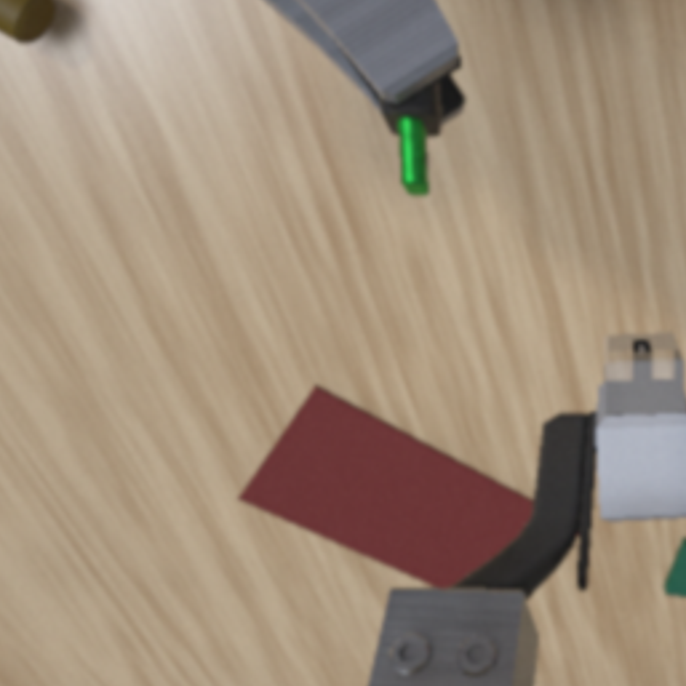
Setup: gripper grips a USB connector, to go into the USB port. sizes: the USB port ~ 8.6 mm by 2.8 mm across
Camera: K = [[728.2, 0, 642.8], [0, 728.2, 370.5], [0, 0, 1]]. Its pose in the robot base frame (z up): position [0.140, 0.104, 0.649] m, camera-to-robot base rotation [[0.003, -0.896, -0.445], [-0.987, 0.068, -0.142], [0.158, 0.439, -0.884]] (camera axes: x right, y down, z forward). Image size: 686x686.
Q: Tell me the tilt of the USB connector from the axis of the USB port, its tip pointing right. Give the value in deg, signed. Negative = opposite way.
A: -2
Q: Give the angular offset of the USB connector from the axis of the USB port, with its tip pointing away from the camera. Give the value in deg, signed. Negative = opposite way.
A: -11
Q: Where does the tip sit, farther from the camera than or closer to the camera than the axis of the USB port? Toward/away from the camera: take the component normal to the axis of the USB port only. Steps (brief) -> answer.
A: Tip at (415, 190), USB port at (641, 345)
Gap along the axis ≈ 24.5 mm
Pushed straight in, it lands at (438, 400)
Its miss has a component of 41.5 px closer to the camera
Scale that way ≈ 2.0 px/mm
Offset = 41.5 / 2.0 = 20.8 mm
Final answer: Closer
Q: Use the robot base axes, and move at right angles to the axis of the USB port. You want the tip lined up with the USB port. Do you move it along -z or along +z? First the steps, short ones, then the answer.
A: Move right ≈ 27.4 mm, along [0.00, -1.00, 0.02]
Move farther from the camera ≈ 20.8 mm, along [-0.18, -0.02, -0.98]
z: 27.4 × 0.02 + 20.8 × -0.98 = -19.8 mm
Final answer: -z
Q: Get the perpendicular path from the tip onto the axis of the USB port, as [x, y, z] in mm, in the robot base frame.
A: [-3.7, -27.8, -19.9]
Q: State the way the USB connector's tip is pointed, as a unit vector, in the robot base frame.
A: [-0.93, 0.03, 0.37]
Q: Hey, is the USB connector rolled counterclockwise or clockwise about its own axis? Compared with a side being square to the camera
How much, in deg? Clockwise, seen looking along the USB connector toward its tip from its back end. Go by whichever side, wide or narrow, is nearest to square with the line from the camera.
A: 5 degrees clockwise
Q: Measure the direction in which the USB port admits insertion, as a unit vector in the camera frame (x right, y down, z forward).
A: [0.03, 0.96, 0.28]
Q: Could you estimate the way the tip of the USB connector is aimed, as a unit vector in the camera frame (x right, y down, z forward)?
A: [0.02, 1.00, 0.08]
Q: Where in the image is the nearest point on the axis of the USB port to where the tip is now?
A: (637, 179)
